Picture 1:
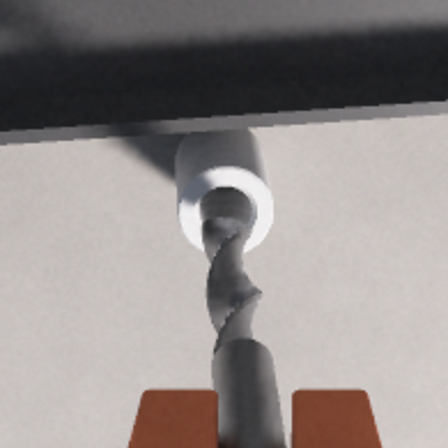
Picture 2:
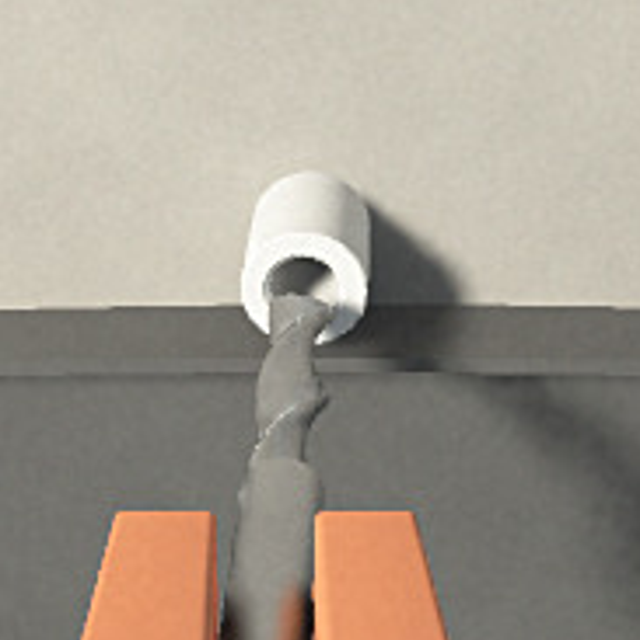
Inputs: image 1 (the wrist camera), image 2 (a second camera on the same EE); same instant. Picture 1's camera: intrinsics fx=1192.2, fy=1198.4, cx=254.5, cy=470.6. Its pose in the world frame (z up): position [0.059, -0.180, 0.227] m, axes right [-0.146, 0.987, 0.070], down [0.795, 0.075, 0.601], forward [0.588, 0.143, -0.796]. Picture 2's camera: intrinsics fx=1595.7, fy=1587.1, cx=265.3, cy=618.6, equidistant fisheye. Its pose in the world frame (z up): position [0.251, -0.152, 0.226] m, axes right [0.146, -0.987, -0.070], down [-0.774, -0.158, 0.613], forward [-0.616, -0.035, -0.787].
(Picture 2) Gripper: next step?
It's lined up and straight, so push it straight in.

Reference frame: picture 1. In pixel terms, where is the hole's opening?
(225, 213)

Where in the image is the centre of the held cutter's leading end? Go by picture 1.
(227, 228)

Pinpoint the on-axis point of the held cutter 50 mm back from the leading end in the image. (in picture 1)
(243, 379)

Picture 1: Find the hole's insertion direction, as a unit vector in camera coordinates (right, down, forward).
[-0.07, -0.60, 0.80]

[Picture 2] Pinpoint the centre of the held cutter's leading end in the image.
(302, 309)

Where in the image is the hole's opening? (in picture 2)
(304, 290)

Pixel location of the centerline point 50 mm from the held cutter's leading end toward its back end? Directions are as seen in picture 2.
(280, 510)

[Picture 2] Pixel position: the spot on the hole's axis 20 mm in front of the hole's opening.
(296, 357)

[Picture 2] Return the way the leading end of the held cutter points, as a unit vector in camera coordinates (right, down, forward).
[0.07, -0.61, 0.79]

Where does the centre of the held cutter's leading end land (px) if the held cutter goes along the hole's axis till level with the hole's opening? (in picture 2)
(304, 289)

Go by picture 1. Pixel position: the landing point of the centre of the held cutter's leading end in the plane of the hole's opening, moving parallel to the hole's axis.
(225, 214)

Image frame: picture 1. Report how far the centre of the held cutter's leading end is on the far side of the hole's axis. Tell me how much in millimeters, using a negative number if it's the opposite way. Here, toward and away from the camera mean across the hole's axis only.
+0.1
